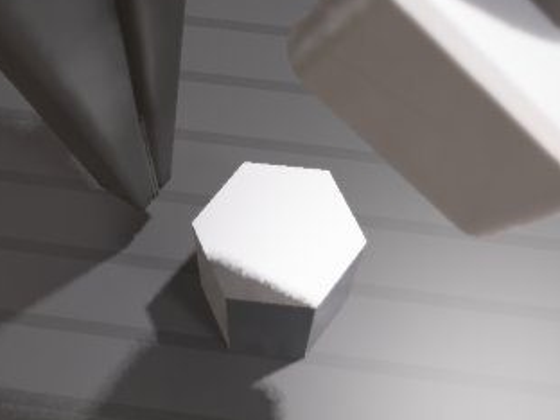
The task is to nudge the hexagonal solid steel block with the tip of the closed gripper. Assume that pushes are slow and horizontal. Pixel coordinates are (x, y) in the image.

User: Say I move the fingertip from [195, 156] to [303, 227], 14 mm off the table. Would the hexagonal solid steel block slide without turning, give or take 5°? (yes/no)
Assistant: no
